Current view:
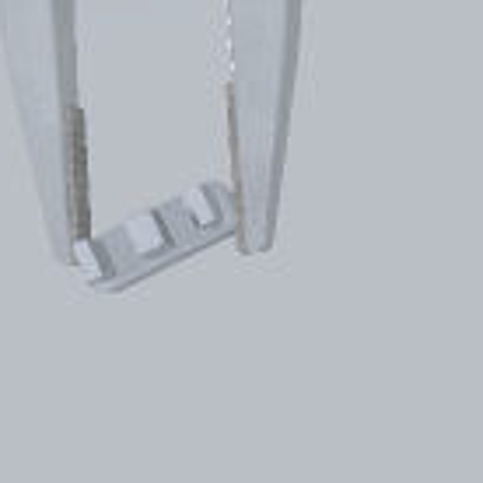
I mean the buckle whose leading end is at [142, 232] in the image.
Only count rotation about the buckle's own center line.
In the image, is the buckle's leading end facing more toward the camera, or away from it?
Toward
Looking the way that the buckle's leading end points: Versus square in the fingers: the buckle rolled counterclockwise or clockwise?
Clockwise
